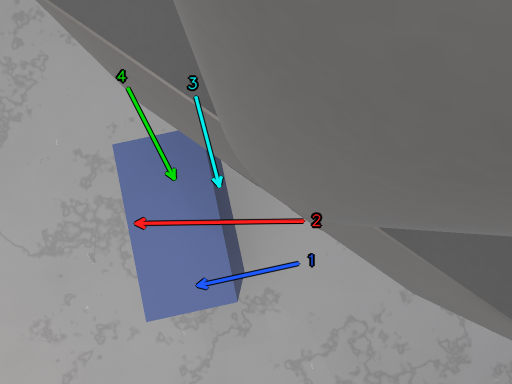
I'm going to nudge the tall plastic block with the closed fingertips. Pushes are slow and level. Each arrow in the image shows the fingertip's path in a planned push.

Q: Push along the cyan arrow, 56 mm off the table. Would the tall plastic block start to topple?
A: No

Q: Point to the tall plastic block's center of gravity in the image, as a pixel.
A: [192, 221]
